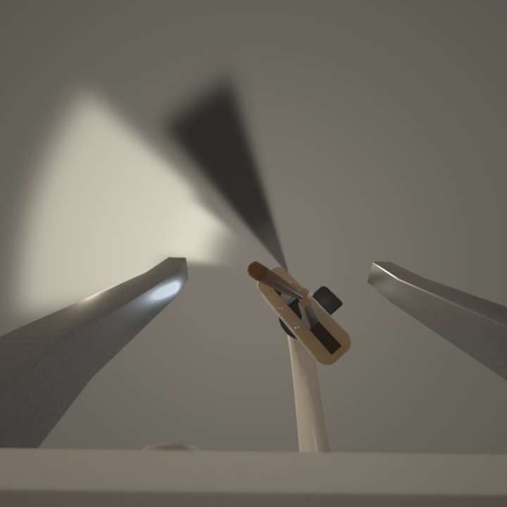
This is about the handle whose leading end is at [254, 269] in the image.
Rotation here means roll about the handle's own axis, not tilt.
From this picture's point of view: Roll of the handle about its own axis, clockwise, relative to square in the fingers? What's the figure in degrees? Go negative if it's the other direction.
-14.3
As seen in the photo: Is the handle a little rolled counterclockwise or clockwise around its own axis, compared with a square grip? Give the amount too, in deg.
Counterclockwise, 14.3°
